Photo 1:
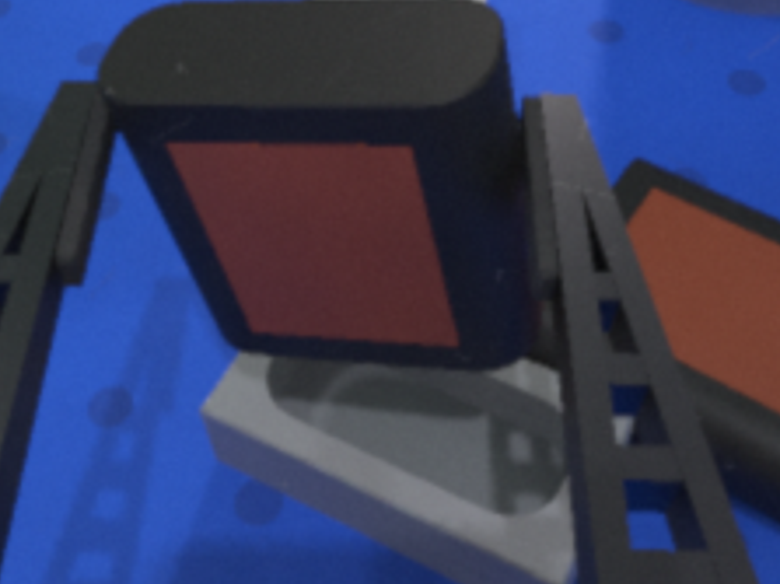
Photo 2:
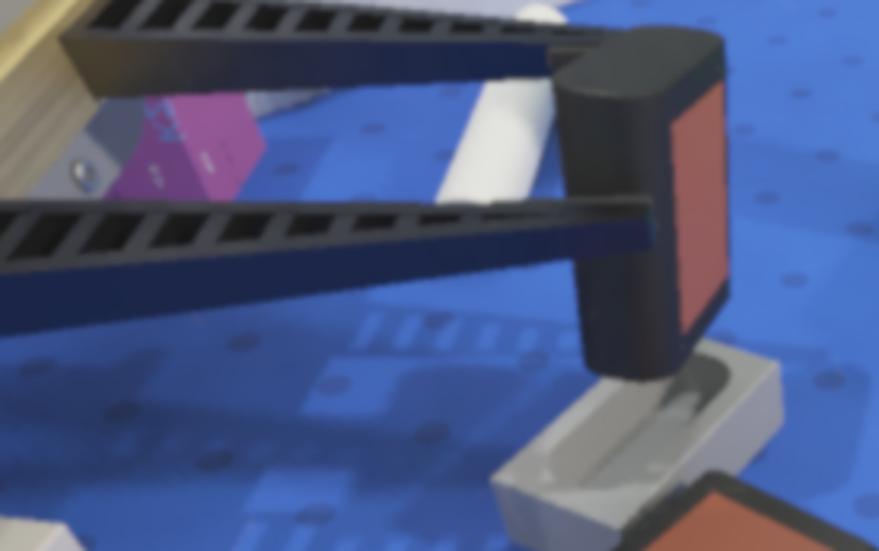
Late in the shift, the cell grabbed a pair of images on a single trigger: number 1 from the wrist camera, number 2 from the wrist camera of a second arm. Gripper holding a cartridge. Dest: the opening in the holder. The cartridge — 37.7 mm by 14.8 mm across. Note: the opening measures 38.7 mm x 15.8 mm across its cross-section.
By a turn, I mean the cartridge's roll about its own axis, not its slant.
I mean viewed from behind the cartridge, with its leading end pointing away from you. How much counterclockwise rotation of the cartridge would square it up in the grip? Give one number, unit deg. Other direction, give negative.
11

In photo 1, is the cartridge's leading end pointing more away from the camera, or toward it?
Away

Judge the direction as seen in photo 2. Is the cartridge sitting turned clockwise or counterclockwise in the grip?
Clockwise

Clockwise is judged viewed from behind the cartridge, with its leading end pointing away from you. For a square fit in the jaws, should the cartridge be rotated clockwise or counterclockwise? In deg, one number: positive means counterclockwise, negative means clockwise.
11

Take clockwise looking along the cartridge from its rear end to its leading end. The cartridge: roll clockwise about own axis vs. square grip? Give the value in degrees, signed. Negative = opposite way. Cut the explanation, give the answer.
11
